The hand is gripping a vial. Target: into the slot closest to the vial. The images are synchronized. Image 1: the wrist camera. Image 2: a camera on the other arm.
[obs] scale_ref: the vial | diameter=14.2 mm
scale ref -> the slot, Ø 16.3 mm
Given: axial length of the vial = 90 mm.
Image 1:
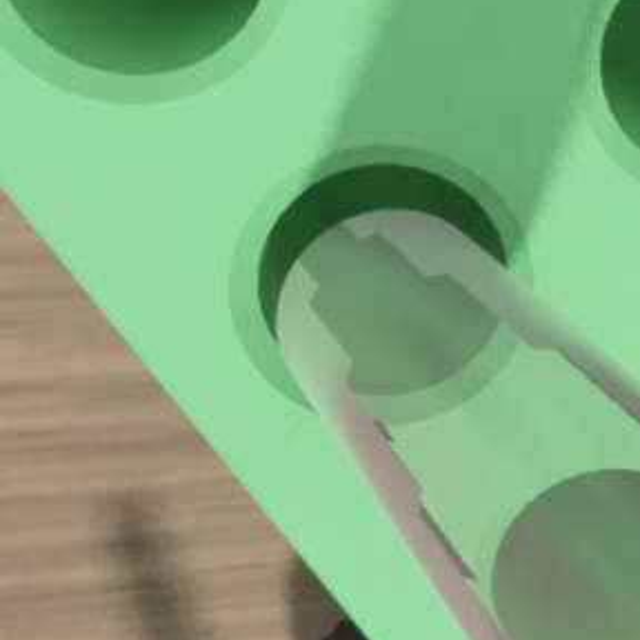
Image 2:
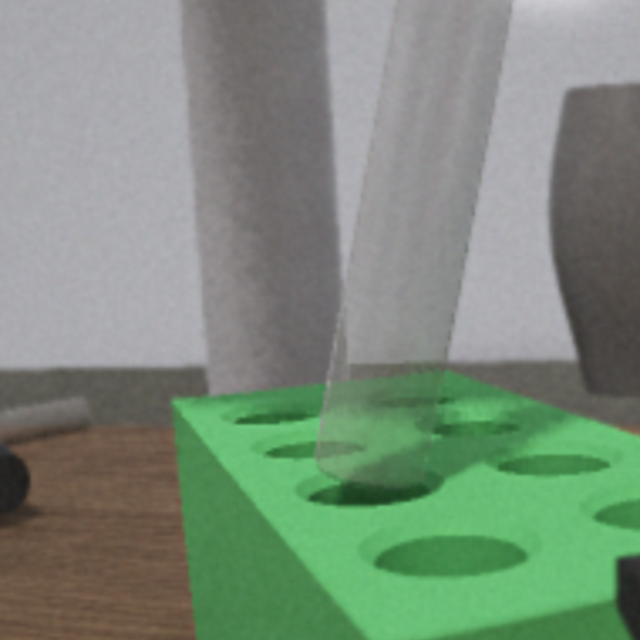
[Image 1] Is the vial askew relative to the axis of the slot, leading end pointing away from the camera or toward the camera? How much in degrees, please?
Away, 4°
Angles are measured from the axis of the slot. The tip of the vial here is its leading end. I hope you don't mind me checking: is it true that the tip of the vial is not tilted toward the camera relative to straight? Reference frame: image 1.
Yes
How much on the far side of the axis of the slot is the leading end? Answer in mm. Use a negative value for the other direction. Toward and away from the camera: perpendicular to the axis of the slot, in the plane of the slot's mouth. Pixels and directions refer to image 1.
+1.2
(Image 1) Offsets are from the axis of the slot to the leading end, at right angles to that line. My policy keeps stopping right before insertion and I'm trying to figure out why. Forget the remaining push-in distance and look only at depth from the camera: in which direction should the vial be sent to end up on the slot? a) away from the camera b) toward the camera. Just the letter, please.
b
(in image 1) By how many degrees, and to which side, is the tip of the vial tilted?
13° to the left
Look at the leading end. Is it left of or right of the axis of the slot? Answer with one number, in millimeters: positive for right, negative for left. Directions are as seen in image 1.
+0.3
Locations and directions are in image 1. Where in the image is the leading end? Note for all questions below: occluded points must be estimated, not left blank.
[386, 311]
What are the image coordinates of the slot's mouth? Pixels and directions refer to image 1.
[384, 287]
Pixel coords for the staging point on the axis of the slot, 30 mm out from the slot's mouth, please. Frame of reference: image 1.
[364, 435]
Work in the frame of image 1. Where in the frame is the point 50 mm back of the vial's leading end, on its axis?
[605, 553]
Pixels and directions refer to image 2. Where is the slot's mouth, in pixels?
[369, 484]
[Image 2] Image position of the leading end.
[367, 475]
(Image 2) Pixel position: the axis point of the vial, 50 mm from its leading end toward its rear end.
[439, 84]
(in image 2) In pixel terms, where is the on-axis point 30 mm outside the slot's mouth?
[356, 252]
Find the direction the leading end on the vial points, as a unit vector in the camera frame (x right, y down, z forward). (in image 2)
[-0.18, 0.97, 0.14]
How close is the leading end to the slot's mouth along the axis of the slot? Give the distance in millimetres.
1.6 mm
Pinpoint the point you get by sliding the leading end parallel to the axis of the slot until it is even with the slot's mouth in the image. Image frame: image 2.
[368, 487]
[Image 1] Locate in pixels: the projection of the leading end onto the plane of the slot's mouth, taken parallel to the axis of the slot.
[387, 305]
